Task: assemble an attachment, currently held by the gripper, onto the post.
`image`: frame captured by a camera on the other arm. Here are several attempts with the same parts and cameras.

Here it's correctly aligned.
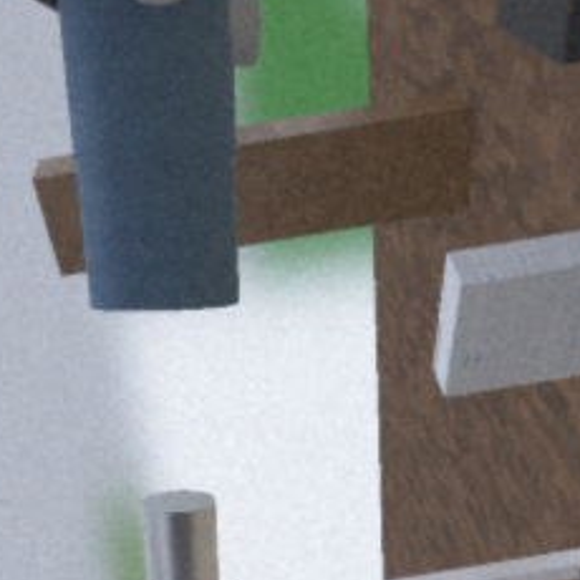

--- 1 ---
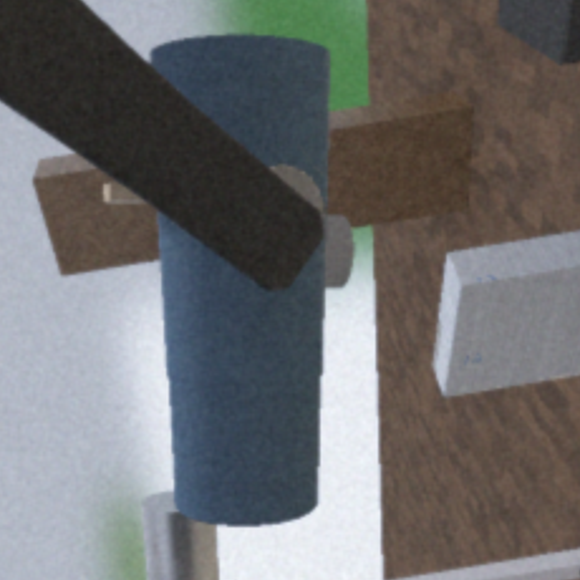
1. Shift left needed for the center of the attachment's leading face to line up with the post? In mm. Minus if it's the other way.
10
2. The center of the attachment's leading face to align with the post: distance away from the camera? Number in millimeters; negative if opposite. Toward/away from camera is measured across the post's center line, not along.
8
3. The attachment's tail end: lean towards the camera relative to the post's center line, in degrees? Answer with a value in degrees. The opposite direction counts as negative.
0.3
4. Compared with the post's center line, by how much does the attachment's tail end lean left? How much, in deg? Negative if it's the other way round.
-0.9
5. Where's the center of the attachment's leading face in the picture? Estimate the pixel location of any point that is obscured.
(246, 503)
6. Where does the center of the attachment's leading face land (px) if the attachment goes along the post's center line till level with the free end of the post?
(247, 513)

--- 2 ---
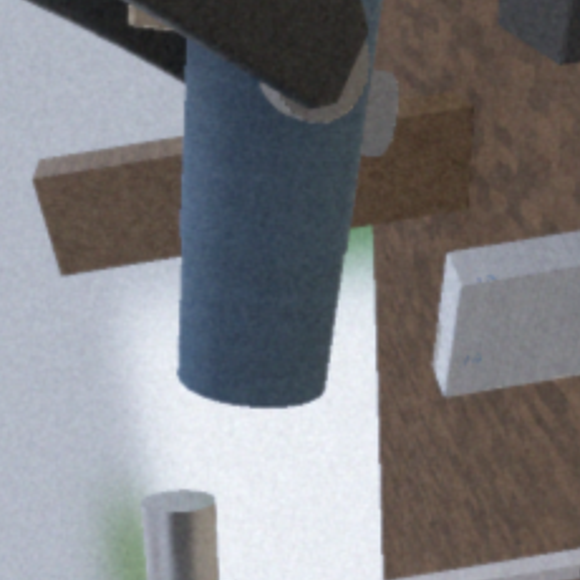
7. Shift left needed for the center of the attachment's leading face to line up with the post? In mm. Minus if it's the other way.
11
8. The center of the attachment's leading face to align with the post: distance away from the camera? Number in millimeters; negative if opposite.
5
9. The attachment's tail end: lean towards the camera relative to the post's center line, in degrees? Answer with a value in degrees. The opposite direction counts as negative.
10.2
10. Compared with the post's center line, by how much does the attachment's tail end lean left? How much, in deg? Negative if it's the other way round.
-5.9
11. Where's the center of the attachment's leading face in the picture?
(251, 381)
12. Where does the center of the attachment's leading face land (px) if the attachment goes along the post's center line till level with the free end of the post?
(255, 508)

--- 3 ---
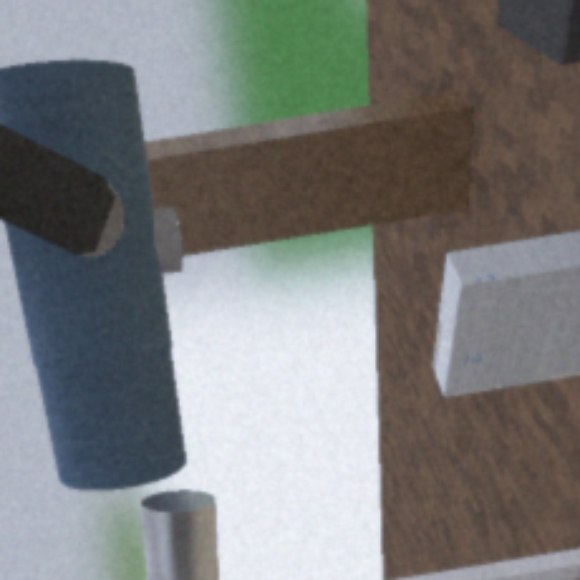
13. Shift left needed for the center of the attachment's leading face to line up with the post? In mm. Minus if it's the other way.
-8
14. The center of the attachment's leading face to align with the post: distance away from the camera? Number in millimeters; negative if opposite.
-10
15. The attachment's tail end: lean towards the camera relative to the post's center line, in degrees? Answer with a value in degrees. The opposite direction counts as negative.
0.3
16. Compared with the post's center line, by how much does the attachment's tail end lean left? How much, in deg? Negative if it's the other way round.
4.3
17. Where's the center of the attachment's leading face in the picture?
(124, 470)
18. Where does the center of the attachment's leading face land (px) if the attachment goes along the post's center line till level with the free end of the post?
(125, 486)

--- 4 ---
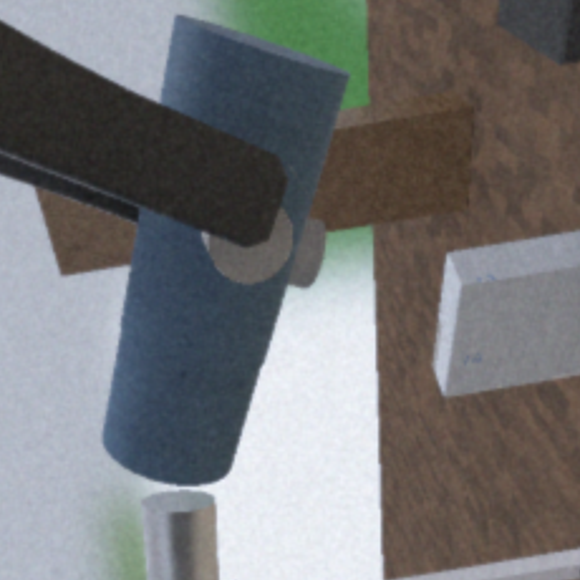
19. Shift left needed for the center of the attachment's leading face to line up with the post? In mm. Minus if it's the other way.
-1
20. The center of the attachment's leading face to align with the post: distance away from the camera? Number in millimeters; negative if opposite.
-5
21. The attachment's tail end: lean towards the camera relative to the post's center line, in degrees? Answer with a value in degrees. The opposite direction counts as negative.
16.0
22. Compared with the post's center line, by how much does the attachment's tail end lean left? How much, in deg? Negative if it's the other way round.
-15.2
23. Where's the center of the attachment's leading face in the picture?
(168, 450)
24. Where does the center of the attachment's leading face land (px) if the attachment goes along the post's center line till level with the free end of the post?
(170, 490)
